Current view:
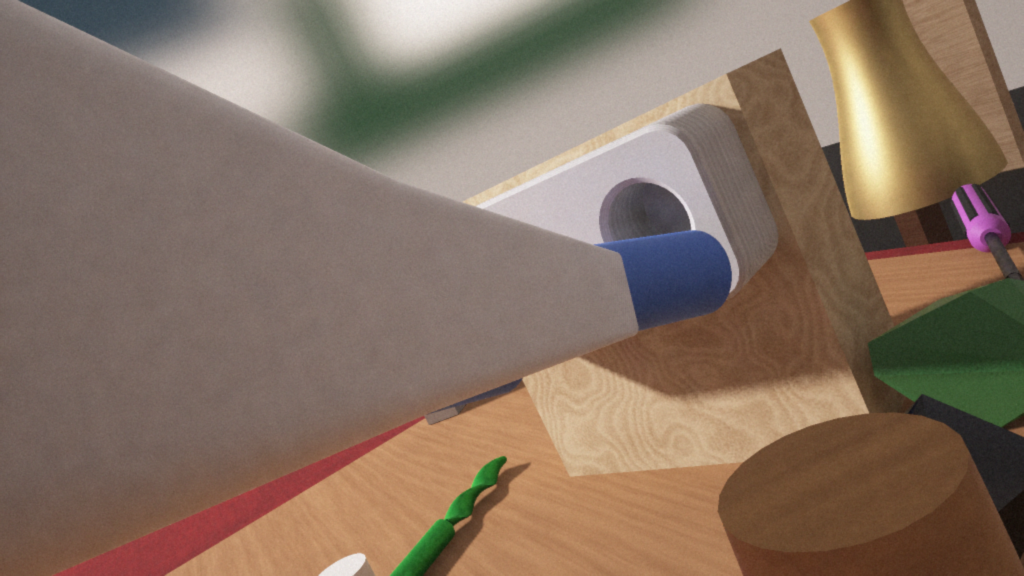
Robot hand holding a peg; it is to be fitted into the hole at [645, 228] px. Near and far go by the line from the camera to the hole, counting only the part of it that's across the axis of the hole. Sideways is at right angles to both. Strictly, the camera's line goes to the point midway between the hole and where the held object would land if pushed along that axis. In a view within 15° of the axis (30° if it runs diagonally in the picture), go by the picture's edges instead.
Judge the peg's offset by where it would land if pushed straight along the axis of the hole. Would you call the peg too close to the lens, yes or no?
Yes
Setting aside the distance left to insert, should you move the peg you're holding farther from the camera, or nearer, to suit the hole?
Farther
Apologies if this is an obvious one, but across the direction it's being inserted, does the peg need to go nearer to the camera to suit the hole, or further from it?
further
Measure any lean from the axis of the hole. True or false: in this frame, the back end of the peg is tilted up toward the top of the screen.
True
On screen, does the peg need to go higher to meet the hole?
Yes
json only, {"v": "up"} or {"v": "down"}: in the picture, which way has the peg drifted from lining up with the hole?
{"v": "down"}
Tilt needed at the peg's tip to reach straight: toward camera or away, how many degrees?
Away, 6°
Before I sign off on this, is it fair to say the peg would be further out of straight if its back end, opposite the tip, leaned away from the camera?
Yes
